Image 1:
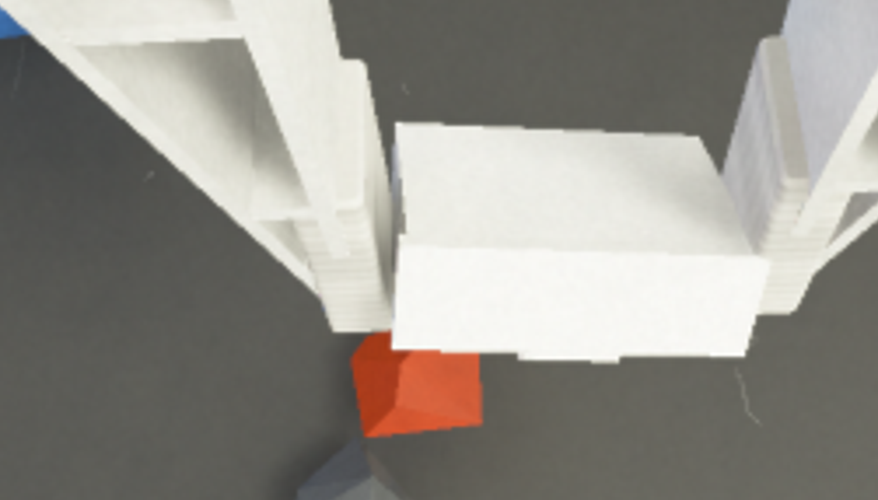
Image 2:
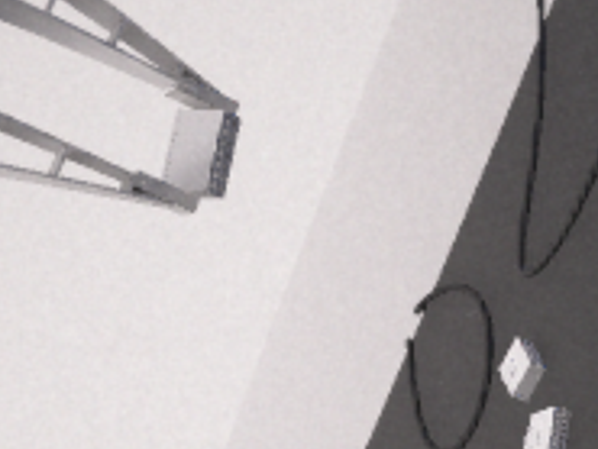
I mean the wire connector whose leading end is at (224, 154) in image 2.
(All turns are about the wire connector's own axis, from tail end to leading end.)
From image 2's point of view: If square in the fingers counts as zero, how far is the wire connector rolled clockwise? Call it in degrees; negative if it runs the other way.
-9
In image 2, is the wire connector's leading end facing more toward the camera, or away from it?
Toward
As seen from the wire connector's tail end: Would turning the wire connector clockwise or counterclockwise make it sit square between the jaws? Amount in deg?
Counterclockwise, 9°
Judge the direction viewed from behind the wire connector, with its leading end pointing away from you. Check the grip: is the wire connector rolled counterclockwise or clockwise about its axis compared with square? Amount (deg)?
Clockwise, 9°
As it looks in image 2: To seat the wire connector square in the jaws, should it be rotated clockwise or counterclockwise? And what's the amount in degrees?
Clockwise, 9°
